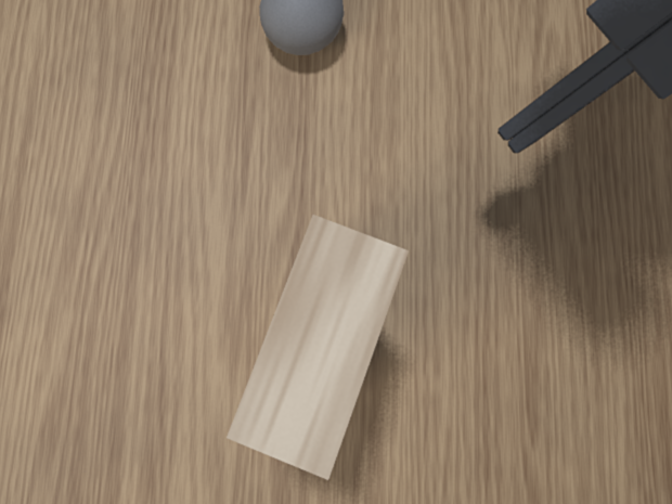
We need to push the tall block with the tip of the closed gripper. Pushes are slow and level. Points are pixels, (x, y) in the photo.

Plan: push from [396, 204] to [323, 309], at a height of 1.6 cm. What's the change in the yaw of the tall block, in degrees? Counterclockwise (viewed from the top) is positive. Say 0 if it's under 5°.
0
